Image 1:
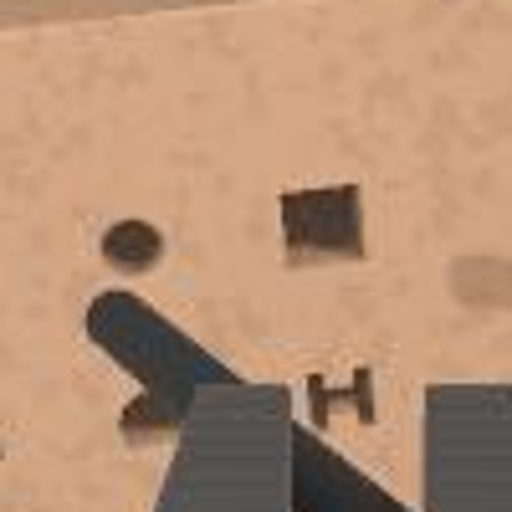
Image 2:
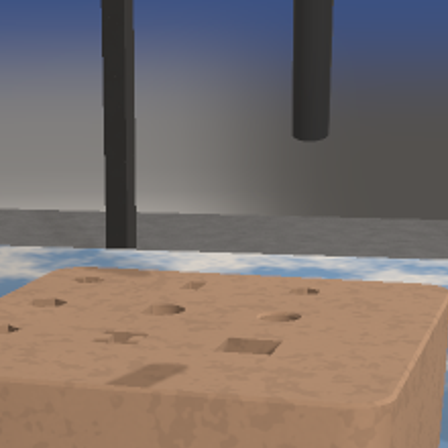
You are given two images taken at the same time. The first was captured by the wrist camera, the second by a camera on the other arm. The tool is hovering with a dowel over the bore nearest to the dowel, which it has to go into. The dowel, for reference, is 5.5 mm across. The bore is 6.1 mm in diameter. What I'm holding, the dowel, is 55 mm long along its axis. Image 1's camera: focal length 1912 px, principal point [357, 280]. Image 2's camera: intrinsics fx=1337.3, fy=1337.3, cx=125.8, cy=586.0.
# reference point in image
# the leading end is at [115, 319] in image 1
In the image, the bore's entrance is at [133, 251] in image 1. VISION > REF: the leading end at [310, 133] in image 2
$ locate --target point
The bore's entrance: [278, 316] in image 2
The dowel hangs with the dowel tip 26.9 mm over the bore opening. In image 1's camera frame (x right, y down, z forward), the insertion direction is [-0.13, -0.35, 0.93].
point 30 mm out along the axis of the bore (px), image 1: [139, 368]
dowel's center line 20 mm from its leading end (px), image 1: [197, 388]
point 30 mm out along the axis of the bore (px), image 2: [285, 111]
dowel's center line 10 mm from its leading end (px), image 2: [312, 65]
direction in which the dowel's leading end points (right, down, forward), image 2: [0.07, 0.74, 0.67]
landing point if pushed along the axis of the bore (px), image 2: [303, 315]
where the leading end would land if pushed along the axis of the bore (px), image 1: [113, 220]
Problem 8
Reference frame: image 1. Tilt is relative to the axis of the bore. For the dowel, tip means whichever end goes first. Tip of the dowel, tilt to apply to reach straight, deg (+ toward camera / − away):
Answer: 4.6°
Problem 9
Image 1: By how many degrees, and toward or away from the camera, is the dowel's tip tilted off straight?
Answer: 4.6 degrees, away from the camera.
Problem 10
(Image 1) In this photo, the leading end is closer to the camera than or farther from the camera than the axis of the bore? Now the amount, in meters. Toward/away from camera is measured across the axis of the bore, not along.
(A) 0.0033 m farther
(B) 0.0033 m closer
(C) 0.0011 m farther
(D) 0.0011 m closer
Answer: B
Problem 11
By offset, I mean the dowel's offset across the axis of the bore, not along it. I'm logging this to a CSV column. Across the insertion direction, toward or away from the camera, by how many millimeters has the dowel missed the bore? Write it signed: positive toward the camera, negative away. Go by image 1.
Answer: 3.3
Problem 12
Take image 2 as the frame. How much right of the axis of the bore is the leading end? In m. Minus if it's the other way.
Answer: 0.0038
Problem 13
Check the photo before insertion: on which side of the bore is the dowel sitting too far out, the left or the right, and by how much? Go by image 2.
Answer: The right, 3.8 mm
